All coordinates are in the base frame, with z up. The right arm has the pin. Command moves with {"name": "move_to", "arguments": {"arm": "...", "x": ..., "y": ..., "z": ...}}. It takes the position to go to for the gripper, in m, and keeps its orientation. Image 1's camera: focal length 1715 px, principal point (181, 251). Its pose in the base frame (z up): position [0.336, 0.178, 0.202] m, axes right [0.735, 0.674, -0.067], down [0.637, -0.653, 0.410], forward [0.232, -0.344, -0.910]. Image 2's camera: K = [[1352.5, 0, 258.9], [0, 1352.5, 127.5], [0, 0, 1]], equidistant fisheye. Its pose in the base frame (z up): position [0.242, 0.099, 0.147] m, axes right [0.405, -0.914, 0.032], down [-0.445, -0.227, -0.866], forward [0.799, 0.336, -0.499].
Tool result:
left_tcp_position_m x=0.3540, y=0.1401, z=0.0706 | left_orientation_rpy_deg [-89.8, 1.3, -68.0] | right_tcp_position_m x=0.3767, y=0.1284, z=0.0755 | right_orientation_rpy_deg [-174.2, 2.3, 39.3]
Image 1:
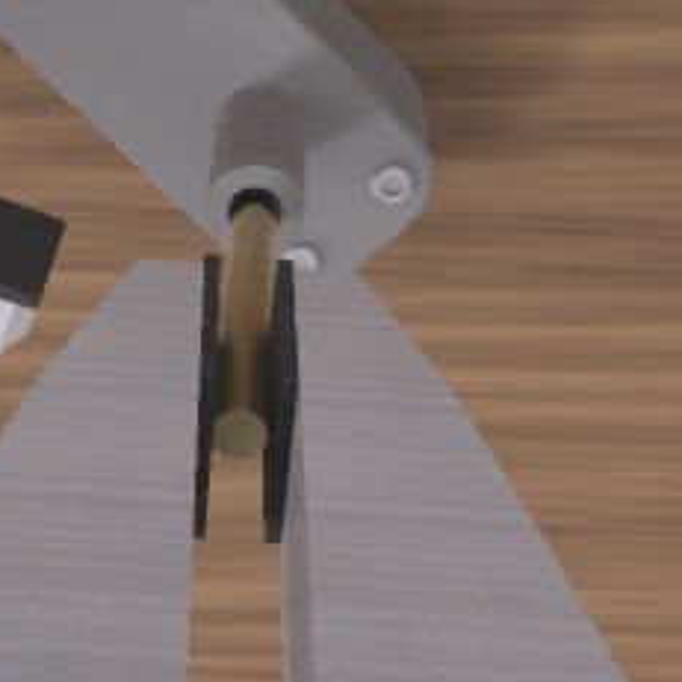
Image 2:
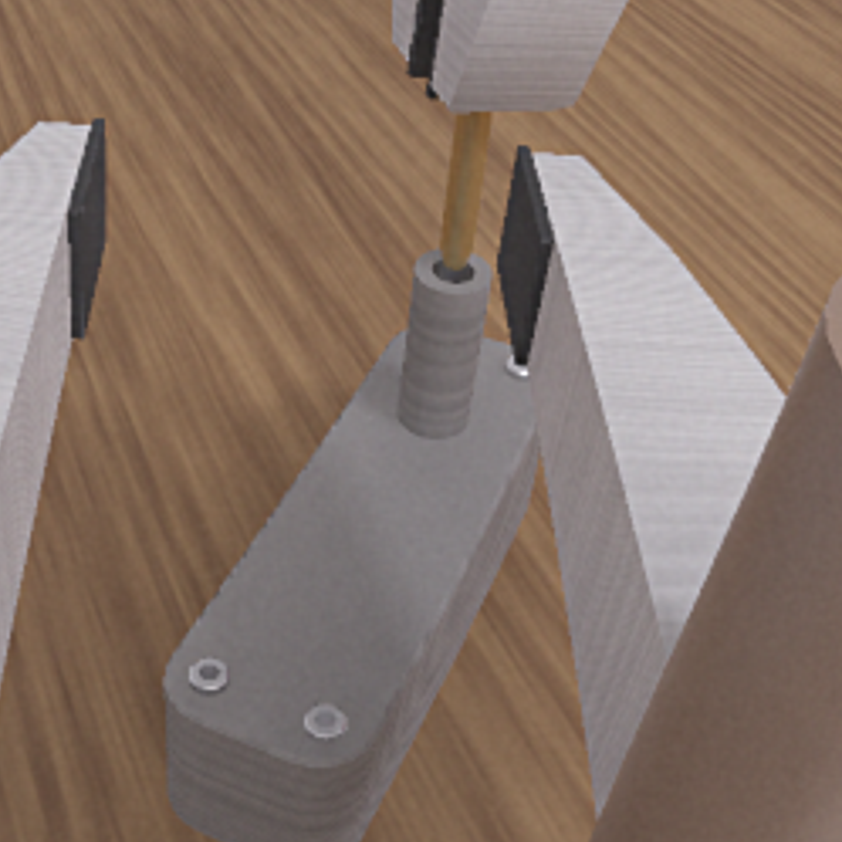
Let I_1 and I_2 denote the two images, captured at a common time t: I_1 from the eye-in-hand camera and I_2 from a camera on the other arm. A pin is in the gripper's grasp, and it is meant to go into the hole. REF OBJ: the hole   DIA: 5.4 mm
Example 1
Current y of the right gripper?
0.1284 m
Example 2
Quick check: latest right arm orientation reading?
[-174.2, 2.3, 39.3]
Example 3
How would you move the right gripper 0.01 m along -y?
{"name": "move_to", "arguments": {"arm": "right", "x": 0.3767, "y": 0.1184, "z": 0.0755}}
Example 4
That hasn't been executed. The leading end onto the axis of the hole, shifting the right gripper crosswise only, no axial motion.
{"name": "move_to", "arguments": {"arm": "right", "x": 0.3767, "y": 0.1284, "z": 0.0755}}
